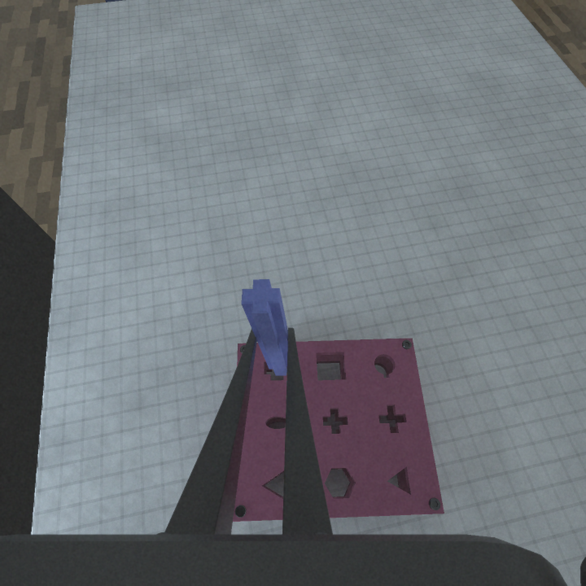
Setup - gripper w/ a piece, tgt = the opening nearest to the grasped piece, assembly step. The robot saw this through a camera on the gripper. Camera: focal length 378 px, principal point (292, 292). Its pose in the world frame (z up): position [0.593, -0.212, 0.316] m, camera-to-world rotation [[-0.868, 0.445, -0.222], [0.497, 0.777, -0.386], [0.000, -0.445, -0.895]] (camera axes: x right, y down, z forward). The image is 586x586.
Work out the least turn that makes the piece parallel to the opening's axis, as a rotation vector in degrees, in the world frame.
[-2, -3, 0]
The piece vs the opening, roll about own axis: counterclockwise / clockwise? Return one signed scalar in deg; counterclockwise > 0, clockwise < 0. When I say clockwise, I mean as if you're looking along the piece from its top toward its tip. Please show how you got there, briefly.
Across its tip, its midline runs from (270, 363) to (292, 363)
Matched to the opening, that would run from (270, 364) to (292, 363)
So it's rolled about 2° clockwise
So: -2
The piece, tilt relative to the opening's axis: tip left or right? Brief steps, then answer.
Tip at (281, 363)
50 mm back along its center line: (273, 337)
If it were straight, that would be at (278, 338)
The difference has a component of 5.4 px left
At about 1.83 px/mm, that's 5.4 / 1.83 = 3.0 mm
Its top leans asin(3.0 / 50) = 3° that way, so its tip points right
So: Right
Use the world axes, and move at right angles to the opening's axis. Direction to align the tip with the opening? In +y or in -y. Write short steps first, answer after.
Move right ≈ -3.4 mm, along [-0.93, 0.38, 0.00]
Move away from the camera ≈ 4.1 mm, along [-0.38, -0.93, 0.00]
y: -3.4 × 0.38 + 4.1 × -0.93 = -5.1 mm
So: -y
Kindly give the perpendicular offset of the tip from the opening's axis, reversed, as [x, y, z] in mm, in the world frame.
[1.6, -5.1, 0.0]
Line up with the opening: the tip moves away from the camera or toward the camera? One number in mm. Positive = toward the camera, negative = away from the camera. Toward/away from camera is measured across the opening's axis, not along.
-4.1
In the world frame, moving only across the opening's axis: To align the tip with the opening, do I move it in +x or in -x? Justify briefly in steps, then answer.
Move right ≈ -3.4 mm, along [-0.93, 0.38, 0.00]
Move away from the camera ≈ 4.1 mm, along [-0.38, -0.93, 0.00]
x: -3.4 × -0.93 + 4.1 × -0.38 = 1.6 mm
So: +x
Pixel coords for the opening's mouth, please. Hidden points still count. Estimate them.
(276, 367)
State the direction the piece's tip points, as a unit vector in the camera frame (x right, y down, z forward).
[0.06, 0.45, 0.89]
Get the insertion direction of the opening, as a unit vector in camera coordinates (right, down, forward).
[0.00, 0.45, 0.90]
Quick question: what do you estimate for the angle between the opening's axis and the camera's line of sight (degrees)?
15
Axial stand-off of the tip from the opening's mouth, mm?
Hard to tell from this far: roughly 14 to 43 mm. A closer look would settle it.
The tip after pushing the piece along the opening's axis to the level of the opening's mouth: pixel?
(282, 372)
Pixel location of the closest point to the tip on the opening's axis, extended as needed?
(275, 358)
